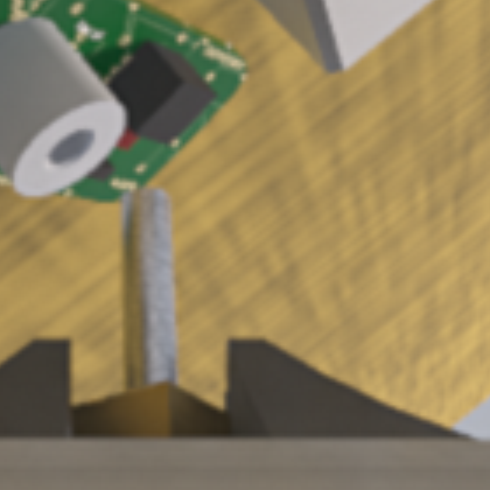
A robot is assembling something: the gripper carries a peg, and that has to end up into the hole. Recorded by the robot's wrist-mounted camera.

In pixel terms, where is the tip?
(145, 200)
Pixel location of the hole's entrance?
(70, 149)
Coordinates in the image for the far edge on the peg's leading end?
(151, 212)
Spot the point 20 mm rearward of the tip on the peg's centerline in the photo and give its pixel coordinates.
(150, 394)
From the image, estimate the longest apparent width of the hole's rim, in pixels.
51 px
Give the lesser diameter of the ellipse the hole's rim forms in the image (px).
23 px
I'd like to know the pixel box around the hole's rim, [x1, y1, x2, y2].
[48, 131, 91, 167]
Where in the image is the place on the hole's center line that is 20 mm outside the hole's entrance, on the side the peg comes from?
(186, 298)
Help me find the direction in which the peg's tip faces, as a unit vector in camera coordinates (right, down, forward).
[0.00, -0.84, 0.54]
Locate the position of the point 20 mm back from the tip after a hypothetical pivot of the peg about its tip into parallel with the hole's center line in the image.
(271, 358)
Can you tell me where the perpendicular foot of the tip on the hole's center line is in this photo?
(122, 217)
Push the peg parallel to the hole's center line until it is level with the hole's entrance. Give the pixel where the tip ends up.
(91, 133)
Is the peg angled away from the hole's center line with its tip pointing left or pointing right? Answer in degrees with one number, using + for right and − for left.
32
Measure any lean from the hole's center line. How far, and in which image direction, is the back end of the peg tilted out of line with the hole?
32° to the left
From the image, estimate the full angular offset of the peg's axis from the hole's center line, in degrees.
34°
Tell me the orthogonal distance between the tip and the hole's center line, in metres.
0.0028 m
